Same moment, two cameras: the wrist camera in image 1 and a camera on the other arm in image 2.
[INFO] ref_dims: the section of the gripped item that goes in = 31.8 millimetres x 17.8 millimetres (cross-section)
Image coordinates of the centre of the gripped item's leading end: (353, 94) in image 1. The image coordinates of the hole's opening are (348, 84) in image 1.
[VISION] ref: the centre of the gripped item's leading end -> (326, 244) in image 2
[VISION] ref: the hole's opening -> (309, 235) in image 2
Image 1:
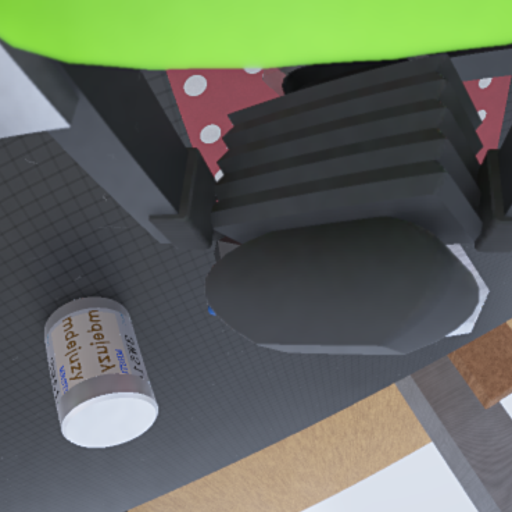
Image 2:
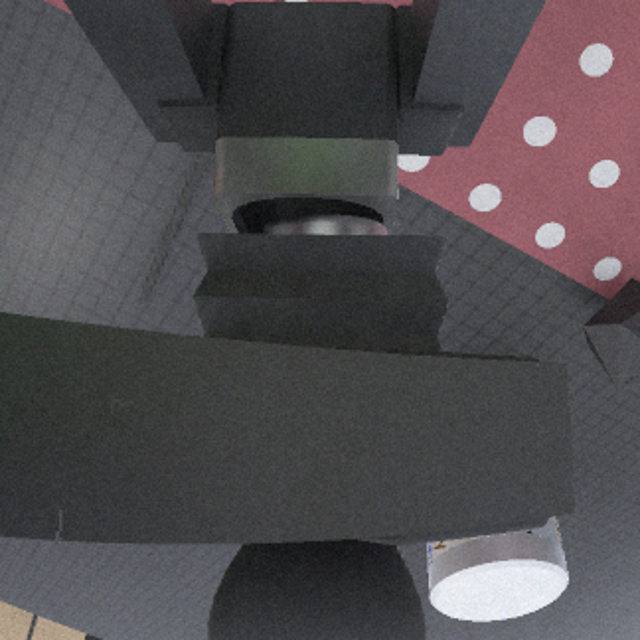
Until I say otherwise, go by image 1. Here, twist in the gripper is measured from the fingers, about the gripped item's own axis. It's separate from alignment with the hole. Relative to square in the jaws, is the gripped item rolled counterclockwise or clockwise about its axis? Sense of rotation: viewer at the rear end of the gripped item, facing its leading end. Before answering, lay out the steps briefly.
Across its leading end, its midline runs from (303, 107) to (410, 80)
Square in the fingers, that would run from (293, 91) to (414, 98)
So it's rolled about 28° counterclockwise
=> counterclockwise
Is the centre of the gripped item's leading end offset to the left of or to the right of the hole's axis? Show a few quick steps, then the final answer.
Leading end at (353, 94), hole at (348, 84)
Gap along the axis ≈ 1.4 mm
Pushed straight in, it lands at (354, 89)
Its miss has a component of 6.1 px right
Scale that way ≈ 4.05 px/mm
Offset = 6.1 / 4.05 = 1.5 mm
=> right
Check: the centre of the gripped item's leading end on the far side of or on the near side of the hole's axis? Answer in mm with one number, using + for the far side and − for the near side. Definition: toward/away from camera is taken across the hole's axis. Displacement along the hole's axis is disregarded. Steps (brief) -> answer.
Image 1: leading end at (353, 94), hole at (348, 84)
Image 2: leading end at (326, 244), hole at (309, 235)
Let g be the gap along the axis, d the offset away from image 1's camera, and s the offset to the right in image 1
s ≈ 1.5 mm
In image 1 it looks 2.4 mm out along the axis: 0.78 g + 0.62 d = 2.4
In image 2 it looks 2.5 mm across the axis (right is positive): 0.87 d + 0.5 s = 2.5
Solving: g = 1.5 mm, d = 2.0 mm
=> 2.0
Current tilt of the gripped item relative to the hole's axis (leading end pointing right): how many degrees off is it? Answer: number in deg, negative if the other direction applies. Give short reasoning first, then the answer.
Leading end at (353, 94)
50 mm back along its center line: (333, 289)
If it were straight, that would be at (333, 289)
The difference has a component of 0.0 px left
At about 4.78 px/mm, that's 0.0 / 4.78 = 0.0 mm
Its rear end leans asin(0.0 / 50) = 0° that way
=> 0
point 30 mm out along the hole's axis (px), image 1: (336, 191)
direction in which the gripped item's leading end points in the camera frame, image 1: [0.08, -0.97, 0.24]
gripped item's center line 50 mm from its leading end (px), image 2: (321, 586)
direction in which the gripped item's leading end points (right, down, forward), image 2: [0.01, -0.96, 0.28]
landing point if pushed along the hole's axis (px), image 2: (326, 235)
